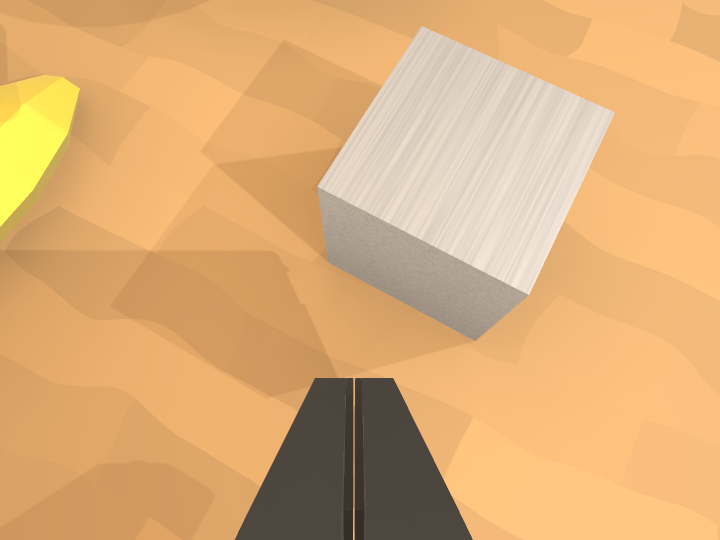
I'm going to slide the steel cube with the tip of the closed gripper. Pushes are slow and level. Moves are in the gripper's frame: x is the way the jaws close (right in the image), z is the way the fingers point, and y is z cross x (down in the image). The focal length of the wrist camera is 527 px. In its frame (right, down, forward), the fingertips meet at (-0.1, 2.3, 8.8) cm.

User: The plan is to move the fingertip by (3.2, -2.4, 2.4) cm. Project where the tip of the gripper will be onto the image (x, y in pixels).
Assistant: (525, 218)

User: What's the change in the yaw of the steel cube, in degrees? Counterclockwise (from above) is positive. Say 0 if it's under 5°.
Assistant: 36

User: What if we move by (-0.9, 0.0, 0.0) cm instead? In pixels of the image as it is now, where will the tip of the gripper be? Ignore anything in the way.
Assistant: (299, 407)

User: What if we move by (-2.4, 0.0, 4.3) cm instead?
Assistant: (252, 285)

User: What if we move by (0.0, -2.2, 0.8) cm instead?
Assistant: (354, 264)
